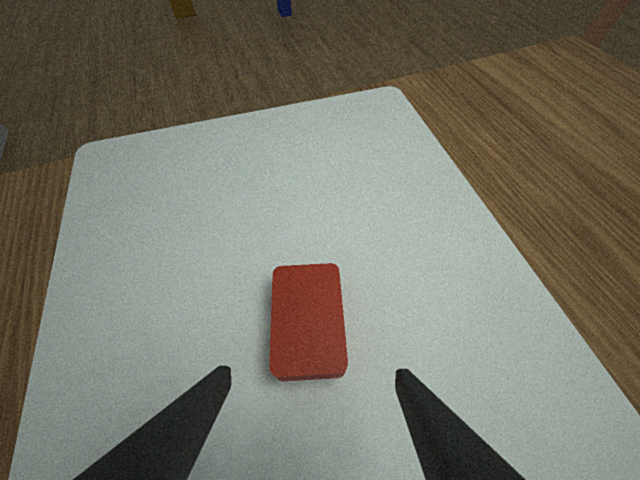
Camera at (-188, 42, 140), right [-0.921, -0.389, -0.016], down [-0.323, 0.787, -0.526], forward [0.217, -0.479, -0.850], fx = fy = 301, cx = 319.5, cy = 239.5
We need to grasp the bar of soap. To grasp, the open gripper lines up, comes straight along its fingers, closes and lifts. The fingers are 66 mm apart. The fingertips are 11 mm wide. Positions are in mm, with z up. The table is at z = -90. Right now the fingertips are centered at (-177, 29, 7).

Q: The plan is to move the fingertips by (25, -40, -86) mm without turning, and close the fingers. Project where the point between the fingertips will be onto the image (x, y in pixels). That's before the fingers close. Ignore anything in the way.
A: (308, 323)

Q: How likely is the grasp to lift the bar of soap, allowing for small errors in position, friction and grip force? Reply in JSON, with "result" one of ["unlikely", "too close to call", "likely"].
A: {"result": "likely"}

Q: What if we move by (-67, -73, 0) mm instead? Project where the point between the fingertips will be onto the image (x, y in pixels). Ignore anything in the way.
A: (505, 282)

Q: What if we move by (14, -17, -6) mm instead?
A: (299, 329)
